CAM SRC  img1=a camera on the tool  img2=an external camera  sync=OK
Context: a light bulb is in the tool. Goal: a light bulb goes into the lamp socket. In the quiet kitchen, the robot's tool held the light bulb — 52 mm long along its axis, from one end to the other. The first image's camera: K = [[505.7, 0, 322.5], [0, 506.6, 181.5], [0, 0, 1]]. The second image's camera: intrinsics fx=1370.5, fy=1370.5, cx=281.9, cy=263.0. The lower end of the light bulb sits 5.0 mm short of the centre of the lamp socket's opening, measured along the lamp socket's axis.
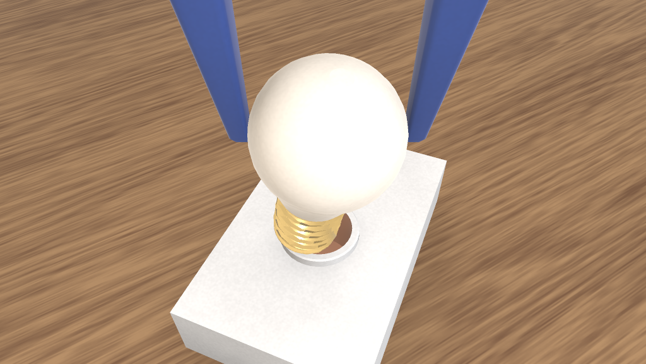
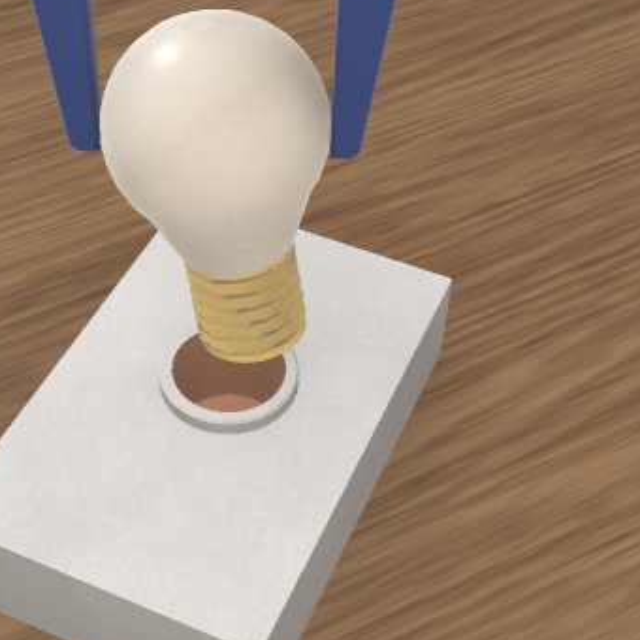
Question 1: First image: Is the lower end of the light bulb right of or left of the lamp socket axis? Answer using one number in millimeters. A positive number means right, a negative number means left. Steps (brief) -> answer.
Leading end at (305, 226), lamp socket at (319, 227)
Gap along the axis ≈ 5.0 mm
Pushed straight in, it lands at (305, 237)
Its miss has a component of 14.1 px left
Scale that way ≈ 3.72 px/mm
Offset = 14.1 / 3.72 = 3.8 mm
Answer: -3.8
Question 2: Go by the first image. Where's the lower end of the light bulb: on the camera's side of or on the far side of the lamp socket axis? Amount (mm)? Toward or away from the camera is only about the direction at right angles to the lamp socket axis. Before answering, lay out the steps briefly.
The first image: leading end at (305, 226), lamp socket at (319, 227)
The second image: leading end at (253, 329), lamp socket at (228, 367)
Let g be the gap along the axis, d the offset away from the first image's camera, and s the offset to the right in the first image
s ≈ -3.8 mm
In the first image it looks 0.3 mm out along the axis: 0.61 g + 0.79 d + 0.02 s = 0.3
In the second image it looks 5.8 mm out along the axis: 0.66 g - 0.75 d + 0.01 s = 5.8
Solving: g = 5.0 mm, d = -3.4 mm
Answer: camera's side, 3.4 mm
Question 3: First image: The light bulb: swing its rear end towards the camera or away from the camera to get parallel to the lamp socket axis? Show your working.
Leading end at (305, 226)
50 mm back along its center line: (339, 87)
If it were straight, that would be at (296, 60)
The difference has a component of 22.7 px towards the camera
At about 3.22 px/mm, that's 22.7 / 3.22 = 7.0 mm
Its rear end leans asin(7.0 / 50) = 8° that way, so its leading end points away from the camera
Answer: away
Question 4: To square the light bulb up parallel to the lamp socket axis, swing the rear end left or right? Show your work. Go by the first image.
Leading end at (305, 226)
50 mm back along its center line: (339, 87)
If it were straight, that would be at (296, 60)
The difference has a component of 41.7 px right
At about 5.47 px/mm, that's 41.7 / 5.47 = 7.6 mm
Its rear end leans asin(7.6 / 50) = 9° that way, so its leading end points left
Answer: left
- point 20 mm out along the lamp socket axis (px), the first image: (318, 176)
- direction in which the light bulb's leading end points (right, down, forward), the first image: [-0.15, 0.57, 0.81]
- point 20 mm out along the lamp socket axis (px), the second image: (228, 276)
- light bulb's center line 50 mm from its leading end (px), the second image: (199, 39)
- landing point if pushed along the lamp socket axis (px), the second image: (253, 351)
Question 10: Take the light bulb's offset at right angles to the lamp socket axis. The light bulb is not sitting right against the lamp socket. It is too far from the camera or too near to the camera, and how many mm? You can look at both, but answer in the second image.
Too far from the camera, by 3.4 mm.
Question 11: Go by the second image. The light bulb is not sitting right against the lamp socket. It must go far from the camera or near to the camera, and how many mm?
Near to the camera, by 3.4 mm.
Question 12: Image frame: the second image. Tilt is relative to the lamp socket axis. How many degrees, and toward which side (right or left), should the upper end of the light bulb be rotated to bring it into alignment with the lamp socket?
9° to the right
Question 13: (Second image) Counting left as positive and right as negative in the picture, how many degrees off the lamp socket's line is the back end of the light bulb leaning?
9°
